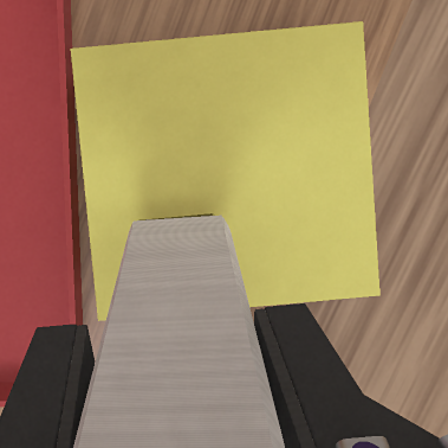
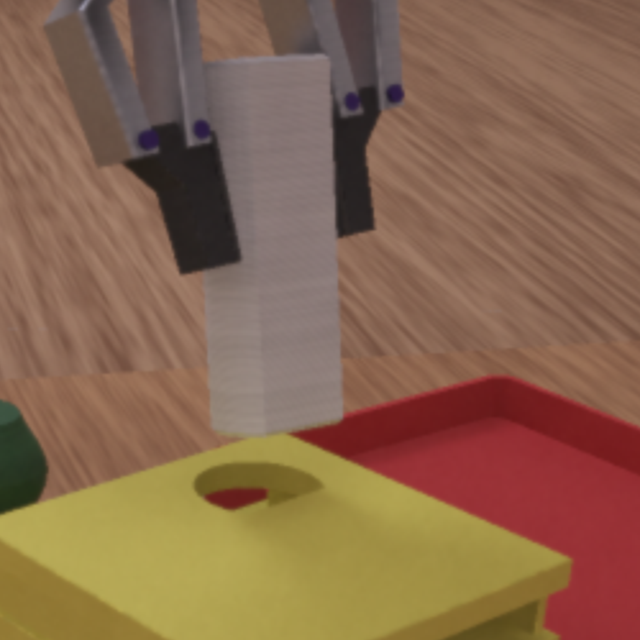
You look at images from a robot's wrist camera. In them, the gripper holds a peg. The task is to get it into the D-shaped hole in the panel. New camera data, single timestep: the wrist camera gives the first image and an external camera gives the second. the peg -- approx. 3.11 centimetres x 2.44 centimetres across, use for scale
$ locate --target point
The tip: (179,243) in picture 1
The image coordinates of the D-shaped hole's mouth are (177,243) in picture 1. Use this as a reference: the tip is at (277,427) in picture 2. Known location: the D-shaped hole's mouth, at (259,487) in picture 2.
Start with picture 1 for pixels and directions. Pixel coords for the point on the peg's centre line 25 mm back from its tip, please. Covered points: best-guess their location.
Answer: (179,294)

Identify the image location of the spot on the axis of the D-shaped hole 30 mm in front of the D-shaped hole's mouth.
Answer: (183,271)

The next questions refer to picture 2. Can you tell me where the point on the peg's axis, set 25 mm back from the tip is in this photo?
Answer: (273,321)

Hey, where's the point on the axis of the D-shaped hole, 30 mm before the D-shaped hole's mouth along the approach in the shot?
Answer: (268,371)

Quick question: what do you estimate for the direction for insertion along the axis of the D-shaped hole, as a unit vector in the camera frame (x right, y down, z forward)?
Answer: [0.00, 0.90, 0.43]

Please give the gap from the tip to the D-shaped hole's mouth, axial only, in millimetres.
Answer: 17.2

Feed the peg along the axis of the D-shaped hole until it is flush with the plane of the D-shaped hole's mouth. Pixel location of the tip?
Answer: (272,494)

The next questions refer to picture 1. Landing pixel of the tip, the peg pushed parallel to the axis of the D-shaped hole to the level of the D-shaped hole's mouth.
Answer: (176,230)

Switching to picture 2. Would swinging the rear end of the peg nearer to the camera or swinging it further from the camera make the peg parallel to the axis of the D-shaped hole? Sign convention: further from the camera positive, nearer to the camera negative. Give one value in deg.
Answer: -13

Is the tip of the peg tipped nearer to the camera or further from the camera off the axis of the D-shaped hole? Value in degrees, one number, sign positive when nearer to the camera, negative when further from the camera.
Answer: 13

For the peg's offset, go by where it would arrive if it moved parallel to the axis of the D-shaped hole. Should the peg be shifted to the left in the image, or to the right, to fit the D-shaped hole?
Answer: It should be shifted to the left.

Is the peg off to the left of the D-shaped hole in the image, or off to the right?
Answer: It's off to the right.

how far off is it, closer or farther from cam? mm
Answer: closer, 3.1 mm

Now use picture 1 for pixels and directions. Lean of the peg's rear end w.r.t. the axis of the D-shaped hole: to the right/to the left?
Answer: left

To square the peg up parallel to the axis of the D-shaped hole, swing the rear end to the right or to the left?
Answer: right
